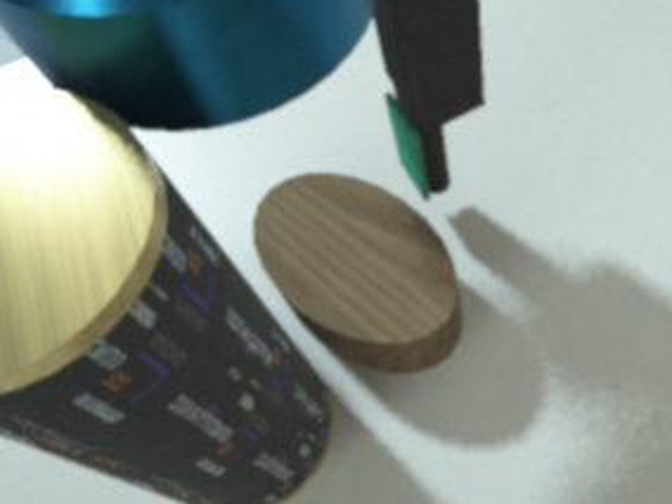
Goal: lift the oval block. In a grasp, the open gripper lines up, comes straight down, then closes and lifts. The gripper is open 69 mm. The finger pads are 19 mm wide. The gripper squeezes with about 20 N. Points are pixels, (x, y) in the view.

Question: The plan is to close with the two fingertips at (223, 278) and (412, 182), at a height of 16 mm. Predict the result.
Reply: It's held firmly, and lifts cleanly.
